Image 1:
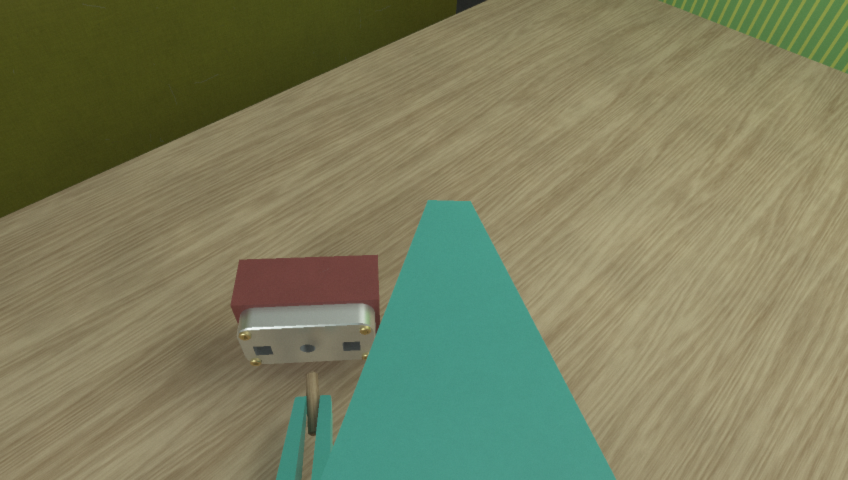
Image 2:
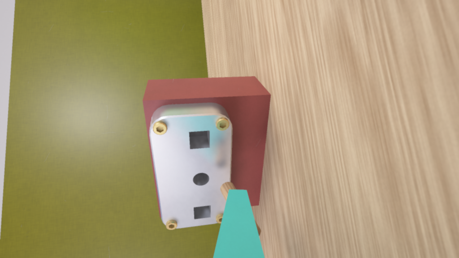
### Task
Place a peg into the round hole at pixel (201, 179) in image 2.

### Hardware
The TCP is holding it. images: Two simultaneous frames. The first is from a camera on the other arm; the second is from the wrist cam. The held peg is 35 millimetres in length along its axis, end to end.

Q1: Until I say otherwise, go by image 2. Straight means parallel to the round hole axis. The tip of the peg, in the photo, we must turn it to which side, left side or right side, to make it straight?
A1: right
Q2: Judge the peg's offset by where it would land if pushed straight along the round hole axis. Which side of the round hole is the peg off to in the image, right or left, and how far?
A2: Right, 12.5 mm
